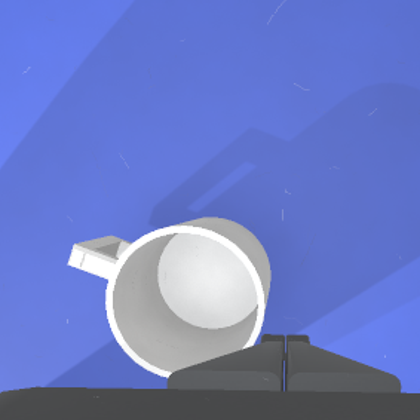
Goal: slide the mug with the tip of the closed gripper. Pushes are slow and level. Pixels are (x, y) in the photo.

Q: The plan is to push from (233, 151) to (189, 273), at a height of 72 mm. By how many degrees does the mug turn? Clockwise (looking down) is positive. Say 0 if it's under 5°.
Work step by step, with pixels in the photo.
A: In the photo, it goes mostly down.
The center of mass is at (194, 282). Projected to the push's height, it's at (180, 295).
The push's line passes through the center of mass.
Pushing down, through the center of mass, slides it with almost no turn.
Answer: 0
